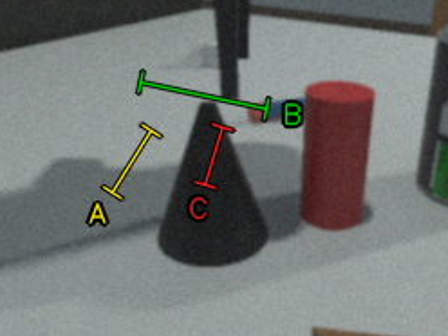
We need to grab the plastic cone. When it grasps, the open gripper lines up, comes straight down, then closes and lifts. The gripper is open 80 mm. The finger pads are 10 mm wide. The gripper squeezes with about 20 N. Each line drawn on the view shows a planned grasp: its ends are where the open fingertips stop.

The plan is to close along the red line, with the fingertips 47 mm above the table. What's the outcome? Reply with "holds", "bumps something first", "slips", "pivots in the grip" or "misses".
holds
